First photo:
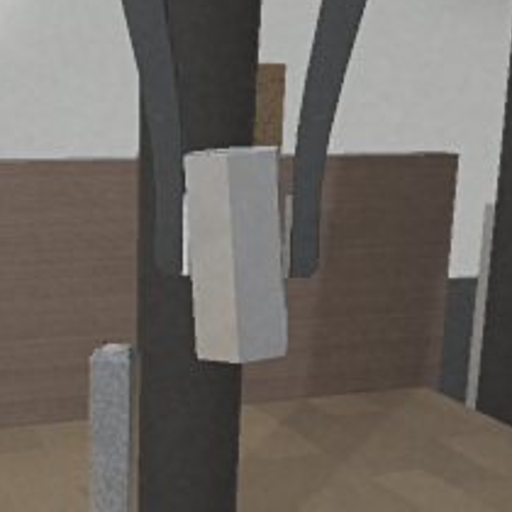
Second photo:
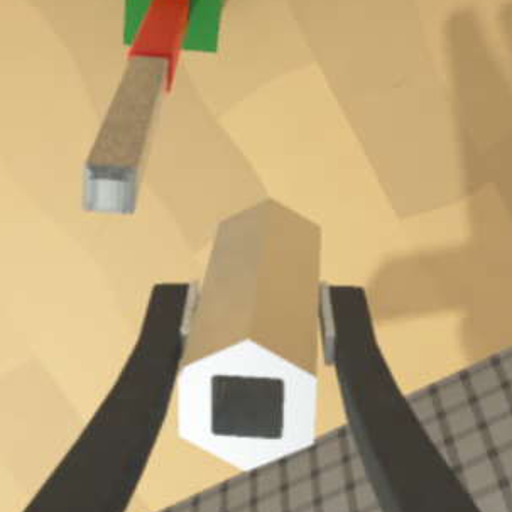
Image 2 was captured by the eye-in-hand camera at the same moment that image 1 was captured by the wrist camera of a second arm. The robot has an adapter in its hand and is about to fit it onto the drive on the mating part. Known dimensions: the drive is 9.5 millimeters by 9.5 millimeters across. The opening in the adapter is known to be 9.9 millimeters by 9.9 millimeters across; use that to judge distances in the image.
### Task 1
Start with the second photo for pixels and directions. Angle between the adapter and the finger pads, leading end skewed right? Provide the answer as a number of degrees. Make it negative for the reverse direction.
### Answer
4
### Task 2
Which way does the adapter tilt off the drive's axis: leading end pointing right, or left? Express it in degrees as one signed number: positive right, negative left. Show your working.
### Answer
Leading end at (269, 249)
30 mm back along its center line: (254, 353)
If it were straight, that would be at (274, 355)
The difference has a component of 19.8 px left
At about 6.81 px/mm, that's 19.8 / 6.81 = 2.9 mm
Its rear end leans asin(2.9 / 30) = 6° that way, so its leading end points right
Final answer: 6
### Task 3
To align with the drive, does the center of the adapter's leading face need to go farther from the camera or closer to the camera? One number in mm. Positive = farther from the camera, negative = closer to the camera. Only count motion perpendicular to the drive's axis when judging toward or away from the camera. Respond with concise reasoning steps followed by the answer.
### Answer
The second photo: leading end at (269, 249), drive at (107, 194)
The first photo: leading end at (243, 351), drive at (115, 347)
Let g be the gap along the axis, d the offset away from the second photo's camera, and s the offset to the right in the second photo
s ≈ 29.9 mm
In the second photo it looks 0.9 mm out along the axis: 0.47 g + 0.86 d - 0.18 s = 0.9
In the first photo it looks -0.6 mm out along the axis: 0.97 g - 0.24 d - 0.08 s = -0.6
Solving: g = 3.2 mm, d = 5.5 mm
Final answer: -5.5
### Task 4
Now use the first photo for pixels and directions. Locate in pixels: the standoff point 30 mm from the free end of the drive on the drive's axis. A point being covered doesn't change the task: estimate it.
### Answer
(117, 212)
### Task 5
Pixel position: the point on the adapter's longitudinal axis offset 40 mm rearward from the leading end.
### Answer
(232, 159)
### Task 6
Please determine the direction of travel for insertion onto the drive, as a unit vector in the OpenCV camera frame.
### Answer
[-0.02, 0.96, 0.26]
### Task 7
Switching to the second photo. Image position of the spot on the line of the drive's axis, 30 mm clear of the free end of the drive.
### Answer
(75, 287)
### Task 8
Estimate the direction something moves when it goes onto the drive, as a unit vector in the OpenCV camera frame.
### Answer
[-0.04, -0.31, 0.95]
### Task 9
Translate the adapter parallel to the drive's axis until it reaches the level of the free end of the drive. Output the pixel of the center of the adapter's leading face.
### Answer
(269, 240)
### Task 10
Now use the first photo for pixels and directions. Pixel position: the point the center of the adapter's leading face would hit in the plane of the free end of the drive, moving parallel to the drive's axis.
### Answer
(242, 366)
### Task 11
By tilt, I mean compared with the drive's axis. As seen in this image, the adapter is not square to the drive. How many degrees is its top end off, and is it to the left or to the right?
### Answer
5 degrees, to the left
